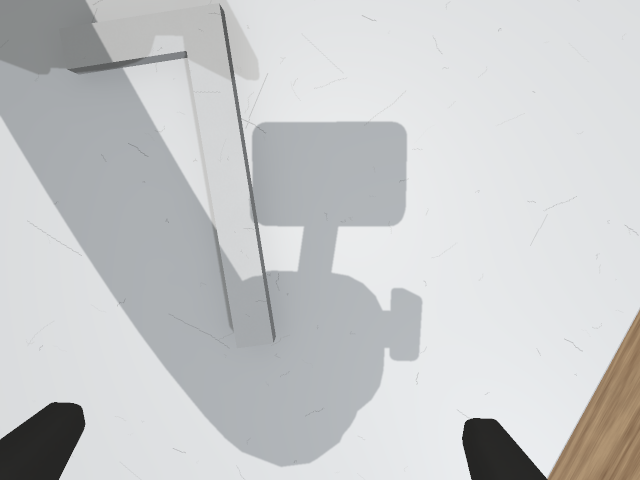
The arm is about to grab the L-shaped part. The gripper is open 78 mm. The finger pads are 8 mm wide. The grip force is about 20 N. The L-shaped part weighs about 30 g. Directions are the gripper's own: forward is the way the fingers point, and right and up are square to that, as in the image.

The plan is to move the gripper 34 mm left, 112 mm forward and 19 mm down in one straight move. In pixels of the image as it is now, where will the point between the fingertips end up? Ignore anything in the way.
(224, 269)

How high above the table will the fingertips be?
14 mm

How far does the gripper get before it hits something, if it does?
All the way
